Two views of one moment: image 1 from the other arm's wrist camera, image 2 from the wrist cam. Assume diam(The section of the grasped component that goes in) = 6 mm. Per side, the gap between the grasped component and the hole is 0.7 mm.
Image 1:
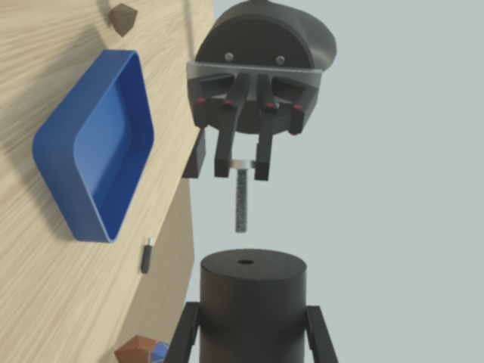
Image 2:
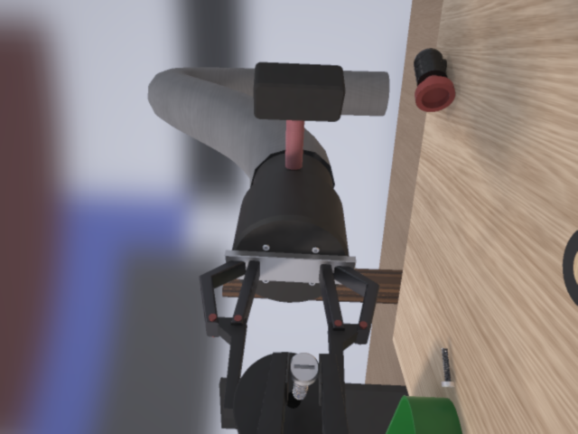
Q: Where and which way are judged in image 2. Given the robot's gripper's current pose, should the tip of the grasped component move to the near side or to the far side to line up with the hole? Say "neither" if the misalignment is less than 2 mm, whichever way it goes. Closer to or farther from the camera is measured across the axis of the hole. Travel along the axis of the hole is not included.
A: neither
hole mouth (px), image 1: [245, 262]
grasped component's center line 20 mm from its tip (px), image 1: [241, 187]

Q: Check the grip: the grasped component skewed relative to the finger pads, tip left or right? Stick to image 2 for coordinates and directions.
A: left
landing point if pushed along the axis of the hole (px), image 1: [240, 261]
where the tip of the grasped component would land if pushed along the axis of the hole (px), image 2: [298, 401]
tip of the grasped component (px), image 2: [299, 392]
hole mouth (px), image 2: [293, 399]

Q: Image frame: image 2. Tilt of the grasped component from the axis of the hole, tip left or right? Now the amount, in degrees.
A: 0 degrees
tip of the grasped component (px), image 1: [241, 232]
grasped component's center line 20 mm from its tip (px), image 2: [302, 377]
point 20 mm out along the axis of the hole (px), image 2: [295, 386]

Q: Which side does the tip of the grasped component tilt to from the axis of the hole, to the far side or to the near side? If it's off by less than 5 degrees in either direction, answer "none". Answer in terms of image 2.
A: none
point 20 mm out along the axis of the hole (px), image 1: [246, 217]

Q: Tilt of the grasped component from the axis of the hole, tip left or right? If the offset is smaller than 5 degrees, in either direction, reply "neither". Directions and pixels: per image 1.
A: neither

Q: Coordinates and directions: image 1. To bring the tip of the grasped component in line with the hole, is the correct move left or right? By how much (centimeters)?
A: 0.2 cm right

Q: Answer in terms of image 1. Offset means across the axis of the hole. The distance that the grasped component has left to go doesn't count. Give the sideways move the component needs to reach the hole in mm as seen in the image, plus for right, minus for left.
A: +2 mm
